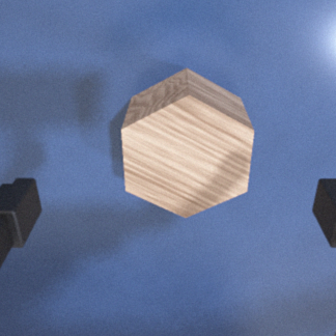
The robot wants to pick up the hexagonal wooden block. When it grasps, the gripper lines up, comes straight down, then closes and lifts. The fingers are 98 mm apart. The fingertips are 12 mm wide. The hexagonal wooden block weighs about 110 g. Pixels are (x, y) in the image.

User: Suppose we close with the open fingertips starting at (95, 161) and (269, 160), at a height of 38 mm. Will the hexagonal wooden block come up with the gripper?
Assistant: Yes
